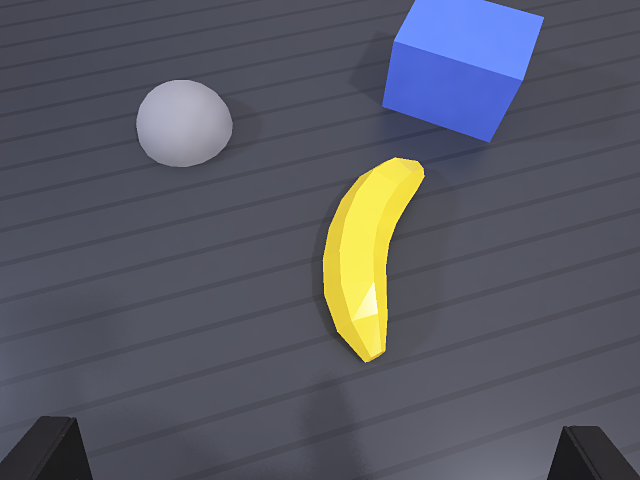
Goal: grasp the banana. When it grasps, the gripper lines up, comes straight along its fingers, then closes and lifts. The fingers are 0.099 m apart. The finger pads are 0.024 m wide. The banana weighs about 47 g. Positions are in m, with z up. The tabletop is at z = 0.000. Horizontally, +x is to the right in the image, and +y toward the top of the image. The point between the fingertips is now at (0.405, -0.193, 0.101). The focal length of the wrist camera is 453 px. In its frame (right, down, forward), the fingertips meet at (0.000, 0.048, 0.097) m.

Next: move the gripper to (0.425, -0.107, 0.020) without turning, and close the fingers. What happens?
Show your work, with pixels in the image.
Open fingertips: (254, 252) and (469, 255)
Their height above the table: 0.020 m
Way in: clear.
The fingers overlap it by 0.019 m from their tips.
Width at the pads: 0.029 m
Once gripped, the pads press on it head-on.
Weight: about 47 g
Center of mass: (368, 238)
The pads can hold that.
Answer: It's held firmly, and lifts cleanly.

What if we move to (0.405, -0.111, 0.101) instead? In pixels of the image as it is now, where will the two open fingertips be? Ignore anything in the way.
(150, 150) and (487, 155)

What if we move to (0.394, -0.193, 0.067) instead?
(106, 460) and (457, 466)

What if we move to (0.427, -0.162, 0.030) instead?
(246, 370) and (502, 374)
